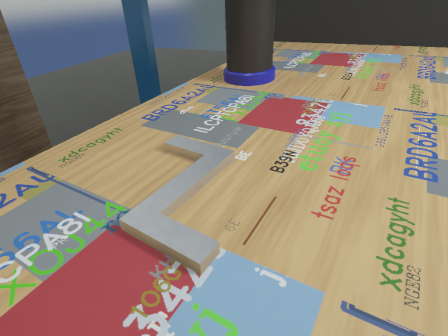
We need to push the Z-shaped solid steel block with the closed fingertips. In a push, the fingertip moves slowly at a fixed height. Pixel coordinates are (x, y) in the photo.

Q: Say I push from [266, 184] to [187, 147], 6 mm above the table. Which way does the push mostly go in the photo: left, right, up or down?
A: left

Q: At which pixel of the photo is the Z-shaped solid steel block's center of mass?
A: [185, 184]

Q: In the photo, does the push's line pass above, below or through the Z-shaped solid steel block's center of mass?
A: Above it

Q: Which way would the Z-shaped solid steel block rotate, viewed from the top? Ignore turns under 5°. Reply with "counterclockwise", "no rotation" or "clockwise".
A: counterclockwise
